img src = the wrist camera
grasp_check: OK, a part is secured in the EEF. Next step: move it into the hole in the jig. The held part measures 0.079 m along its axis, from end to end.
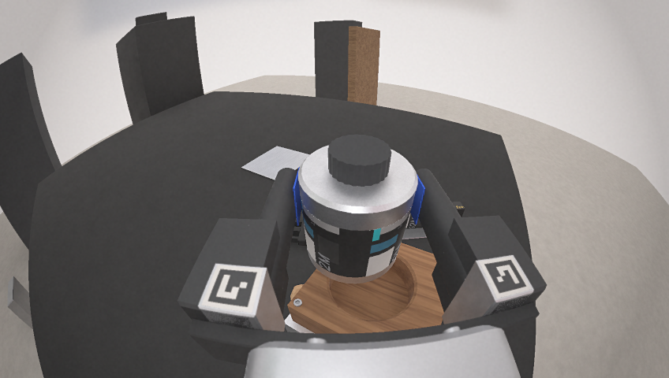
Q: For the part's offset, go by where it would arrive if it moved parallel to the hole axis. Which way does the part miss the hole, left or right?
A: left
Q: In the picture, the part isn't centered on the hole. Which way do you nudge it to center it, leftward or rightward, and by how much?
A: Rightward, 18.2 mm
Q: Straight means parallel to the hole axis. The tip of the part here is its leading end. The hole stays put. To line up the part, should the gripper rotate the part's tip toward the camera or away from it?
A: Rotate the tip 4° toward the camera.
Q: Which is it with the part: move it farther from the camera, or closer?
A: Move it closer to the camera, 10.6 mm.
